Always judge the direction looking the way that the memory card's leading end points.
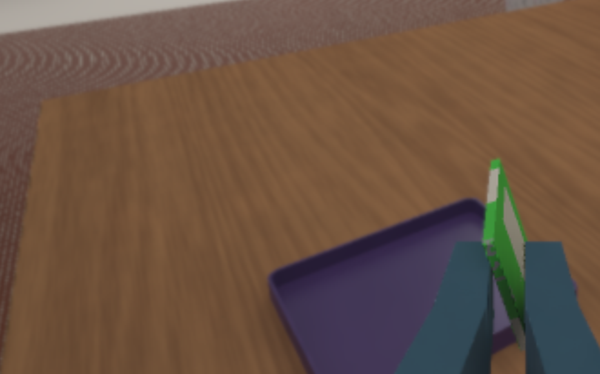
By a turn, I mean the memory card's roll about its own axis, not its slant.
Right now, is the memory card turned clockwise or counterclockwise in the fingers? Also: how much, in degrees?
15.9 degrees counterclockwise
